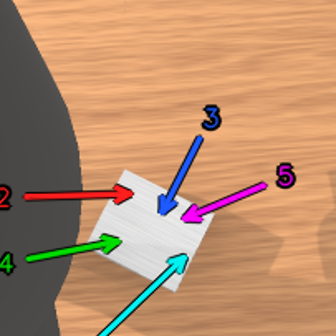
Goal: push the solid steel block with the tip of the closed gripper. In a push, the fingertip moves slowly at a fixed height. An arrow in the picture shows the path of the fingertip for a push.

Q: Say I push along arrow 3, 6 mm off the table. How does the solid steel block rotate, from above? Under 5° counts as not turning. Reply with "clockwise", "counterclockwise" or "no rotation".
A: no rotation

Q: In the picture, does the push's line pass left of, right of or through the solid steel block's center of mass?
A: Through it

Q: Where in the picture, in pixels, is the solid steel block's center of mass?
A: (150, 233)
